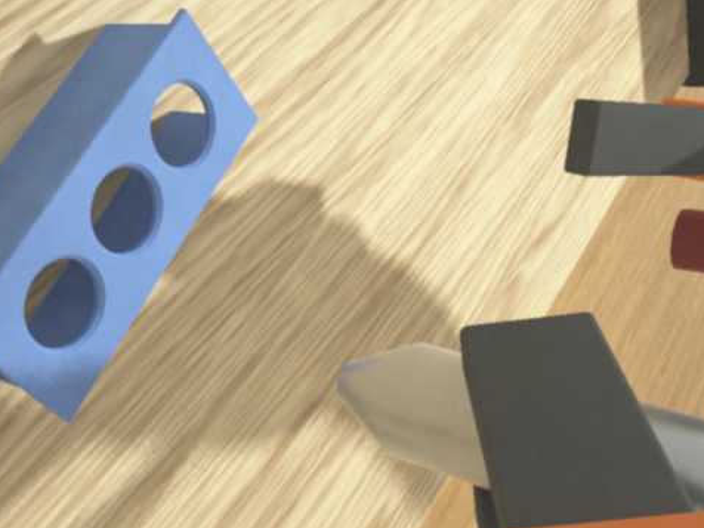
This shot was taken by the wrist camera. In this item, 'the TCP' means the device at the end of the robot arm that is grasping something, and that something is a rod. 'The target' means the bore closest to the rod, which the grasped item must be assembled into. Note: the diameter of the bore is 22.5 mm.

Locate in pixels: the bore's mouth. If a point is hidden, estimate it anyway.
(66, 304)

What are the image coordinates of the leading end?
(346, 380)

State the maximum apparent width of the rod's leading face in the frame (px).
39

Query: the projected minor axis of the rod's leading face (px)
17

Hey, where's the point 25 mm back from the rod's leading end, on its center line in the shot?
(464, 416)

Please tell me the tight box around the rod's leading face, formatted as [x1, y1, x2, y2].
[336, 361, 356, 399]

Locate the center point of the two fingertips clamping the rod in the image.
(531, 422)

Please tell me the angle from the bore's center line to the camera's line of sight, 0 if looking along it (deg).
40

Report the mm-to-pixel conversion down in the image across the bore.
4.2

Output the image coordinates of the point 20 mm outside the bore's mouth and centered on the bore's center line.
(122, 319)

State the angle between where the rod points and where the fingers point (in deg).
59

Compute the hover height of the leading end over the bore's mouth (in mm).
80.2

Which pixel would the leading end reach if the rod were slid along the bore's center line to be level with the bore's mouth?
(78, 308)

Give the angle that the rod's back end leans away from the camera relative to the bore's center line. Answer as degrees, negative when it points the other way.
6

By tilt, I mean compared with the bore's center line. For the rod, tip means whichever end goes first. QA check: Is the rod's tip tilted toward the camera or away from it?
The tip is tilted 6° toward the camera.

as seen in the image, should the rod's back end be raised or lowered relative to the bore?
it should be raised.

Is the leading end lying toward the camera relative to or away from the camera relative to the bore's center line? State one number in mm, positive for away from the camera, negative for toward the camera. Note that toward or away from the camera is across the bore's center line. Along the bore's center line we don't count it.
4.0

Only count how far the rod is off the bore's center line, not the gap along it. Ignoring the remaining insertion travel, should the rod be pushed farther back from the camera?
No.
